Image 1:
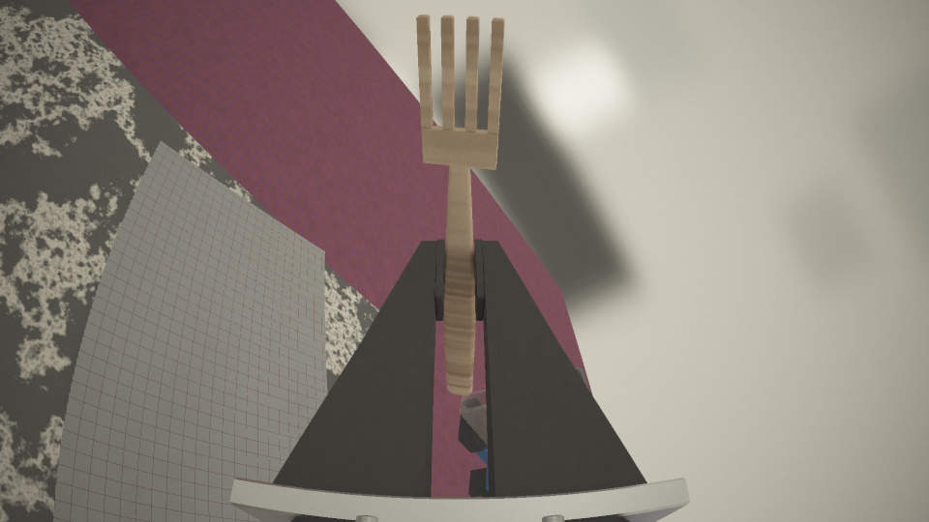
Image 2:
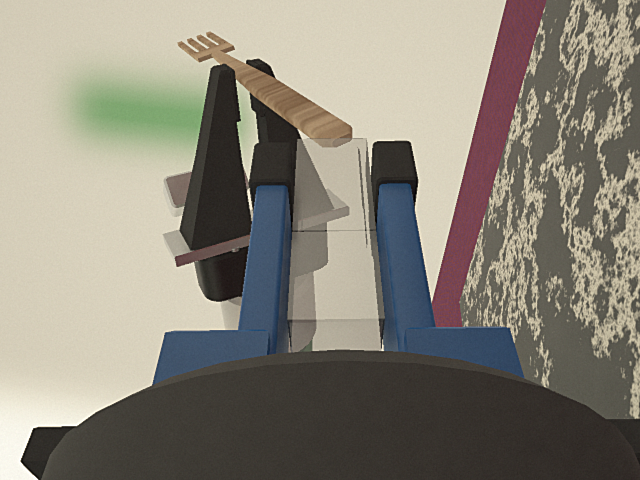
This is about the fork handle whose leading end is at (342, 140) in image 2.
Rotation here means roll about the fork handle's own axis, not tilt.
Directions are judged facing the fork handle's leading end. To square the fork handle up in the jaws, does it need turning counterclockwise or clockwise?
clockwise

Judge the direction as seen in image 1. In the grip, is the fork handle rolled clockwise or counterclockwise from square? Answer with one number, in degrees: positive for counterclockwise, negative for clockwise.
-10

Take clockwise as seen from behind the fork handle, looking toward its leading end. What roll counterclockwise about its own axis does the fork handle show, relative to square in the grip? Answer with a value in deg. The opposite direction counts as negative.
-10

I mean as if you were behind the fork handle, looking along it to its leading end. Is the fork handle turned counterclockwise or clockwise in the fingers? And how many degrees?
10° clockwise

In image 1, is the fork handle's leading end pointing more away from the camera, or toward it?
away
